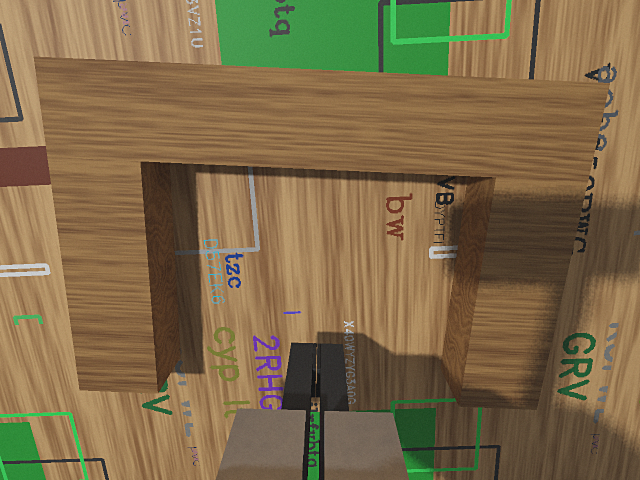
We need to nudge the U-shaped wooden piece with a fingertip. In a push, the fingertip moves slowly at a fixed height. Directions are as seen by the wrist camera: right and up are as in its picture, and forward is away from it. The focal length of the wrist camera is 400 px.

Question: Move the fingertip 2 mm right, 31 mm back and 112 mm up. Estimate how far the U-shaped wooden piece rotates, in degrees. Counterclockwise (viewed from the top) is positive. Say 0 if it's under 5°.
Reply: 0

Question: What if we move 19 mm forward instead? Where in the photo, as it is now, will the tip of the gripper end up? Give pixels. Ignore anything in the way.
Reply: (317, 342)
